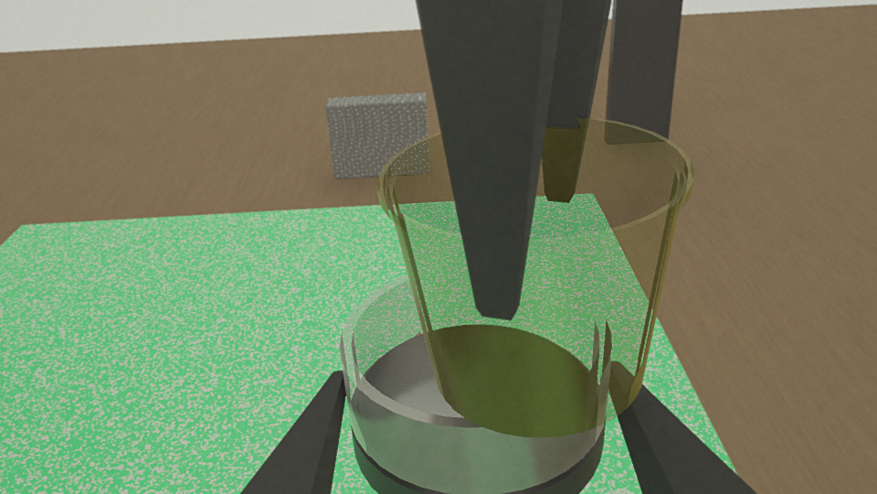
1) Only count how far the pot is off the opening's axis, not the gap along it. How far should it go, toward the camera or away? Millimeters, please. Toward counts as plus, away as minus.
-15 mm
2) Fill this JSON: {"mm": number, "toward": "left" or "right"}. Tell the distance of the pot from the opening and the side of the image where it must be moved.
{"mm": 14, "toward": "left"}
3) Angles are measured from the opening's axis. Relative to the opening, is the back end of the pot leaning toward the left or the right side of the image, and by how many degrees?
Toward the left side, 2 degrees
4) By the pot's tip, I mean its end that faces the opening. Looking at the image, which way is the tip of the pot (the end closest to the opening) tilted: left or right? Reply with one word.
right
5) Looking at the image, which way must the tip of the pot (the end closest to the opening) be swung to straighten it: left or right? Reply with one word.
left
